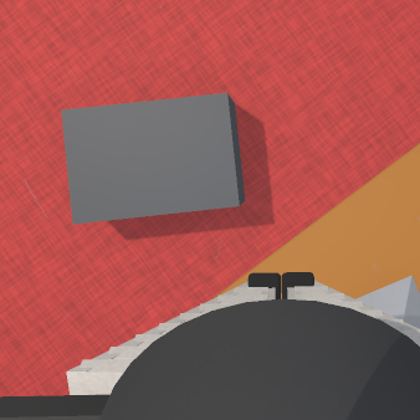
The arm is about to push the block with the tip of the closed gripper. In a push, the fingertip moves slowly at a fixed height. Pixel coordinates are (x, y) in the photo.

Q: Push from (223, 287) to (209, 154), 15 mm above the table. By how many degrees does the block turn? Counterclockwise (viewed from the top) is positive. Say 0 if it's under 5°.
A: 18
